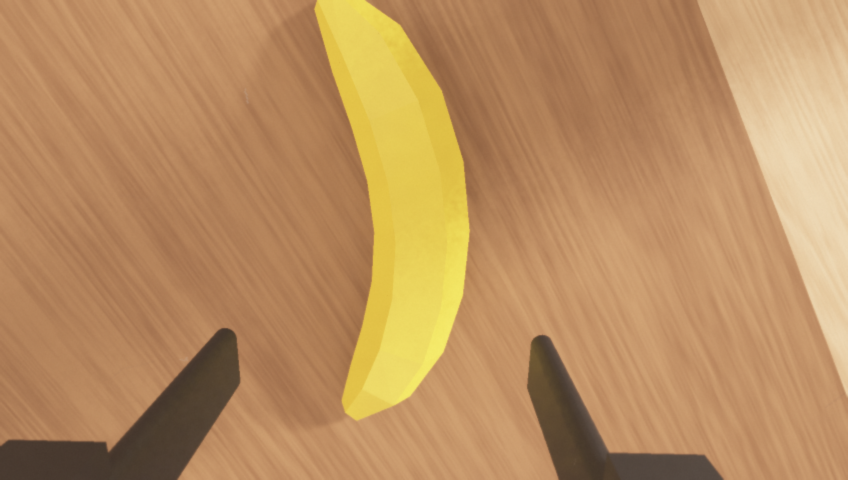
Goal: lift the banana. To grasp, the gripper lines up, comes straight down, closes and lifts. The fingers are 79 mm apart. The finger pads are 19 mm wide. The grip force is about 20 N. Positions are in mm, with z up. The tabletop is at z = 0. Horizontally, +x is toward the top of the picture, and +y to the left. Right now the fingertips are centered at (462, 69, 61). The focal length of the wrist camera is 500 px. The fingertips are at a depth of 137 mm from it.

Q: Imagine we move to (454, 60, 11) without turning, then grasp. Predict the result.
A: It's held firmly, and lifts cleanly.
